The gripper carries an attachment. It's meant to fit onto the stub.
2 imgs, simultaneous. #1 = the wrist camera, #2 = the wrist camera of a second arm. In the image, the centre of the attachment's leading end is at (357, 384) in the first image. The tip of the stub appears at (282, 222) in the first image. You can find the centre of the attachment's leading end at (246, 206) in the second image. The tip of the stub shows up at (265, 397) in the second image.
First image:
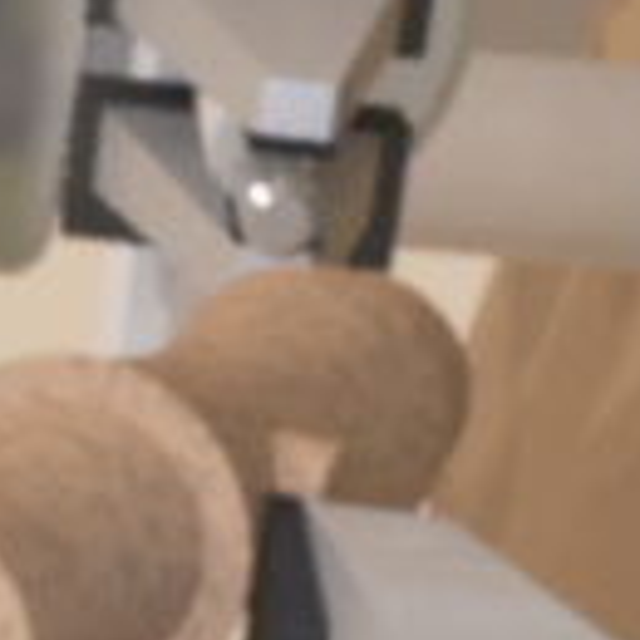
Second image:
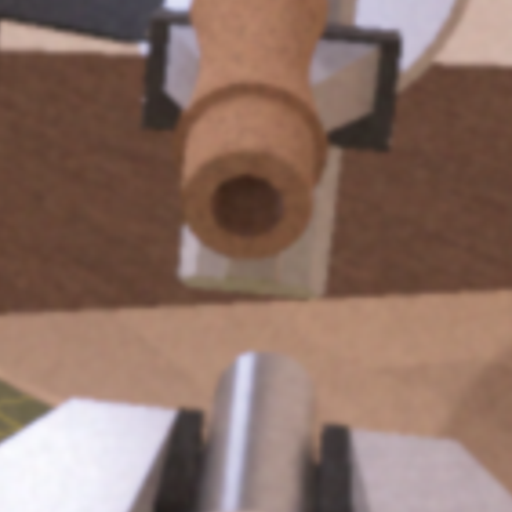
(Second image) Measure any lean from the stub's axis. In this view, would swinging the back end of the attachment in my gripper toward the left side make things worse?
Yes
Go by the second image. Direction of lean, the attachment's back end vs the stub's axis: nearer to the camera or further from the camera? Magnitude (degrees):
Nearer, 22°
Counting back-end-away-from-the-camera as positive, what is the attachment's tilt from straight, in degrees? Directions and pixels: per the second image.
-22 degrees
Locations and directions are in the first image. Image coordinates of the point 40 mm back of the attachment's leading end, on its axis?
(85, 531)
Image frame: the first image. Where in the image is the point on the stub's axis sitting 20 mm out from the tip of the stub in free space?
(297, 276)
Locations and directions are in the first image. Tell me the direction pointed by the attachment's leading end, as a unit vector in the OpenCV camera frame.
[0.45, -0.18, 0.88]
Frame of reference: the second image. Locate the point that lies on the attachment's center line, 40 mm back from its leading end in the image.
(258, 15)
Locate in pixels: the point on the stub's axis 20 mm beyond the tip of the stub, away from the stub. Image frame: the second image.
(273, 322)
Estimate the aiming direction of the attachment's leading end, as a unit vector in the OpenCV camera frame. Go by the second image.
[-0.07, 0.65, -0.76]
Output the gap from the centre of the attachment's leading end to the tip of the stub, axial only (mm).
65 mm
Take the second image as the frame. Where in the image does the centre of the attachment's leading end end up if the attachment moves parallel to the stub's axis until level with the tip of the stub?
(206, 390)
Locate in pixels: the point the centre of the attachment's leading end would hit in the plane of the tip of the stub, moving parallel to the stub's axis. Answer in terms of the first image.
(289, 176)
